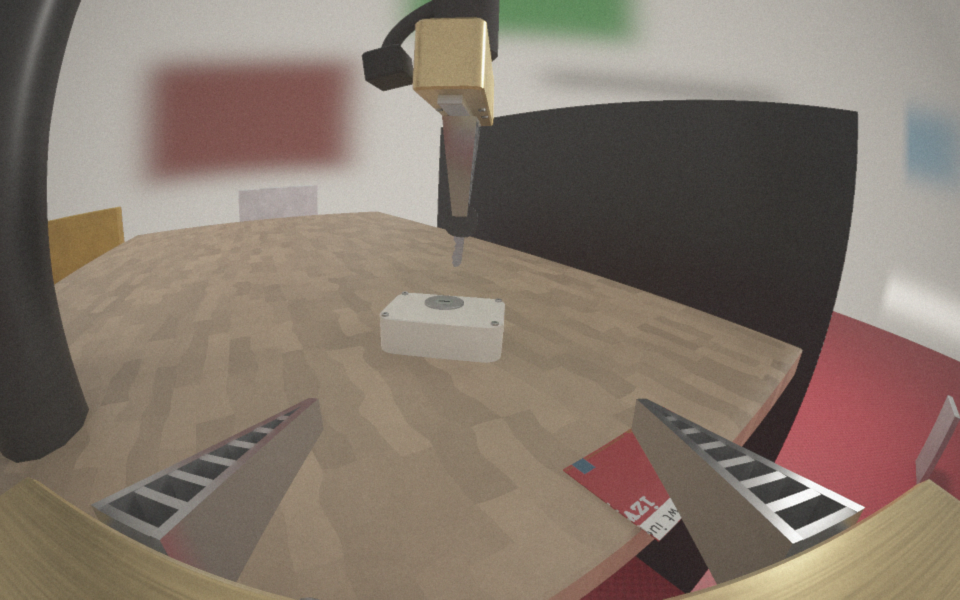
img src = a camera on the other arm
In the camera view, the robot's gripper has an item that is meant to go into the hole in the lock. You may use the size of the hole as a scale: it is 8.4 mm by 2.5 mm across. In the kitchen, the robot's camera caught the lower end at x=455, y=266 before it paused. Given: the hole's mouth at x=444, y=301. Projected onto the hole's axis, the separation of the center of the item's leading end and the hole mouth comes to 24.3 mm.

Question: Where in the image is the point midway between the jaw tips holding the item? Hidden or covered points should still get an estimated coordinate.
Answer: x=460, y=215
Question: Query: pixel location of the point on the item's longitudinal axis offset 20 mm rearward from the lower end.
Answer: x=458, y=240
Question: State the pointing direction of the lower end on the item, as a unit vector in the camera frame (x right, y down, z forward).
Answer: [-0.13, 0.96, 0.25]
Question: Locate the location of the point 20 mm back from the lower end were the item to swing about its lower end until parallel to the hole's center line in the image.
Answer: x=456, y=240
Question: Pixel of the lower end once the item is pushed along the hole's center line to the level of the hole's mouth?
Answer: x=454, y=297
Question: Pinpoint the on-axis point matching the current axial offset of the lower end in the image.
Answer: x=444, y=269
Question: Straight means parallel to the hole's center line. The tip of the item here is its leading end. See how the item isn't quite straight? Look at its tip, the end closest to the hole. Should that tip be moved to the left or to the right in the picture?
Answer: Right
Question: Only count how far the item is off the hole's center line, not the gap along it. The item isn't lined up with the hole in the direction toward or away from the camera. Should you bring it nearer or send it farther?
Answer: Nearer
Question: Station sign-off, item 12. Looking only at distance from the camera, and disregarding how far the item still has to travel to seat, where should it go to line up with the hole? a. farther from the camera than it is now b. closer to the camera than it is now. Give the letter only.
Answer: b
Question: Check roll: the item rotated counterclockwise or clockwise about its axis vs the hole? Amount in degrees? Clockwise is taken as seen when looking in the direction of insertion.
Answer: Can't tell exactly from this view: somewhere between 12 degrees clockwise and 33 degrees counterclockwise. I'd look again from closer, or from another side.
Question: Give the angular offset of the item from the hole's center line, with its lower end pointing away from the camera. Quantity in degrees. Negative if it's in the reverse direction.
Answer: -3
